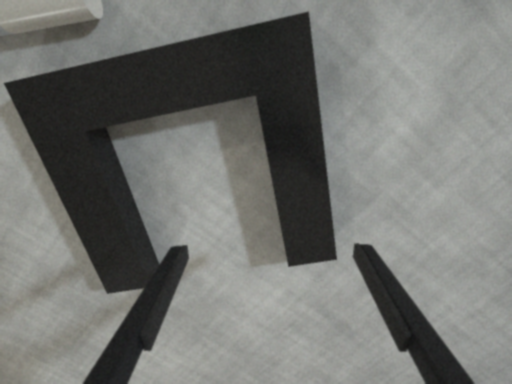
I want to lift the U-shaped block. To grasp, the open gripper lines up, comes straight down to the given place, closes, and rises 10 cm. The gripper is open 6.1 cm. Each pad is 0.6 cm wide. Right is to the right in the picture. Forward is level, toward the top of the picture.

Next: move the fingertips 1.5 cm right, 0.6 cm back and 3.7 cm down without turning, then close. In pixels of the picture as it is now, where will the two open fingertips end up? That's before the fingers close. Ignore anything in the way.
(237, 220) and (361, 218)

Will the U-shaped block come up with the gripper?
No.
